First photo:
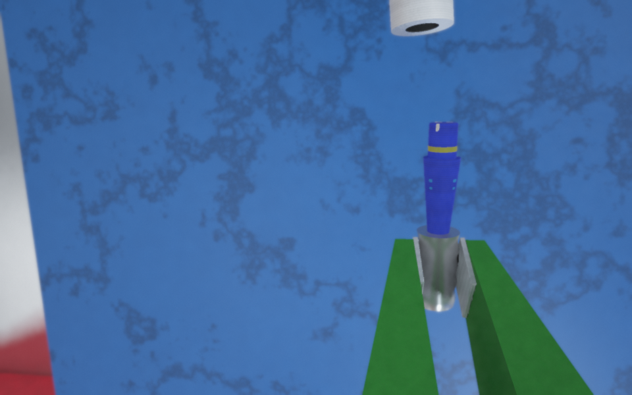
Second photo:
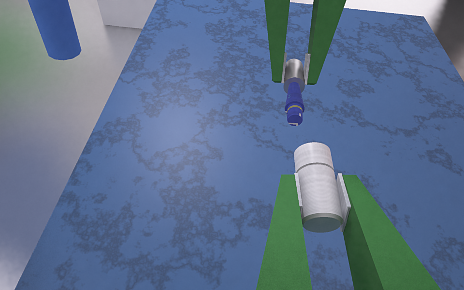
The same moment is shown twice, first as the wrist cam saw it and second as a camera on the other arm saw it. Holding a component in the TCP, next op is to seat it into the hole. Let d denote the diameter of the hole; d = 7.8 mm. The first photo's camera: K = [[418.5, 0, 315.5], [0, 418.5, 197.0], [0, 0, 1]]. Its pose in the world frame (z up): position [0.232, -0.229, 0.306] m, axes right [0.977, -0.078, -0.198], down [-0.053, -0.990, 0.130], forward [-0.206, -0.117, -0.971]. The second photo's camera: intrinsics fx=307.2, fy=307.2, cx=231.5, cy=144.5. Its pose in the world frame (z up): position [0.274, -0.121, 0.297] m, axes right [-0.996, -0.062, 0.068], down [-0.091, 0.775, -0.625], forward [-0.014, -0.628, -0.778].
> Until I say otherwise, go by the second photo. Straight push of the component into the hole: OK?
No. Swing the component's back end 2° left and 8° toward the camera, pivoting on its tip. Shift the component 5.7 mm right and 2.9 mm toward the camera. Then guide it straight in.
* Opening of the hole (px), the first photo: [422, 27]
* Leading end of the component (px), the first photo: [443, 122]
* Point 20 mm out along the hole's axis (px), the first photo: [426, 110]
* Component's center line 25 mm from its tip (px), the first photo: [439, 214]
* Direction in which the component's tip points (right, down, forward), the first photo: [-0.03, -0.97, -0.25]
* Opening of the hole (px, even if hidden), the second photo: [312, 153]
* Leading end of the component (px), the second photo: [294, 120]
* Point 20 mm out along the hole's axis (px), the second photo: [307, 119]
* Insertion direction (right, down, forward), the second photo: [-0.06, 0.77, -0.64]
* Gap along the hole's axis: 23.3 mm
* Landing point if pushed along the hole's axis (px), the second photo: [298, 159]
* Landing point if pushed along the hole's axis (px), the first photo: [439, 29]
